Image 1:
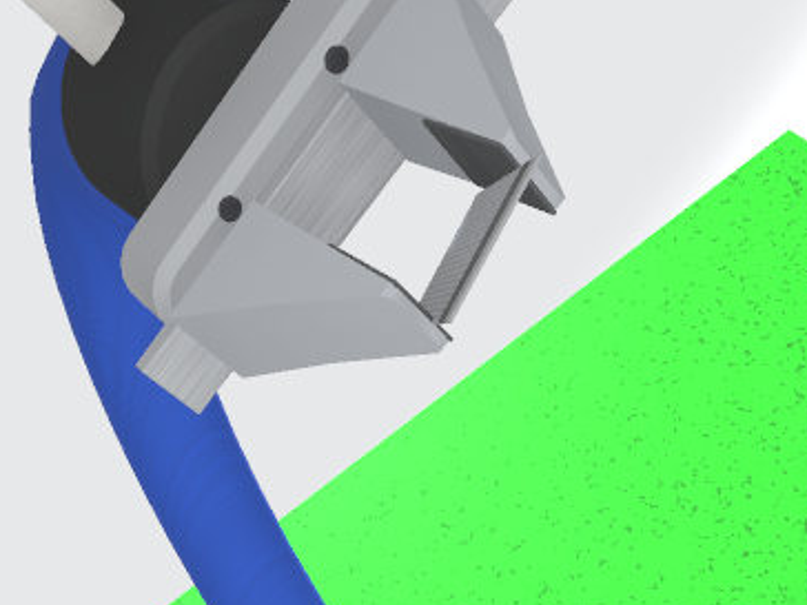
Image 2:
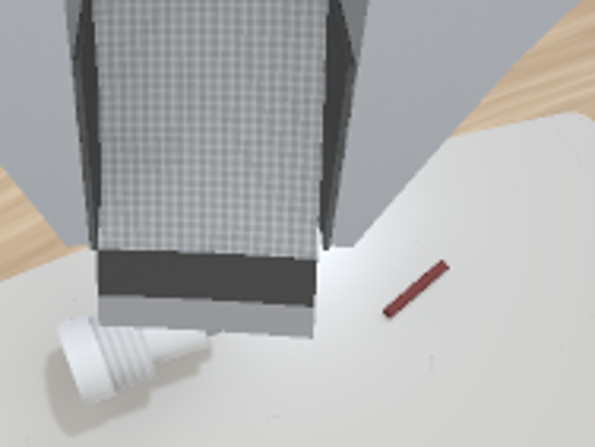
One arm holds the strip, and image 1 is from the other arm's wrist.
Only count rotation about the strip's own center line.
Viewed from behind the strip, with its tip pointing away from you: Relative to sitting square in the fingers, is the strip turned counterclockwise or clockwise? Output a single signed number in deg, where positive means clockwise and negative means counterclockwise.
11.6
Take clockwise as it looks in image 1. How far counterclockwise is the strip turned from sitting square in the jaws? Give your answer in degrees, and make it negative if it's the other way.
11.6
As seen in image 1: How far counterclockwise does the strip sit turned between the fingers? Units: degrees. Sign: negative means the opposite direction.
11.6
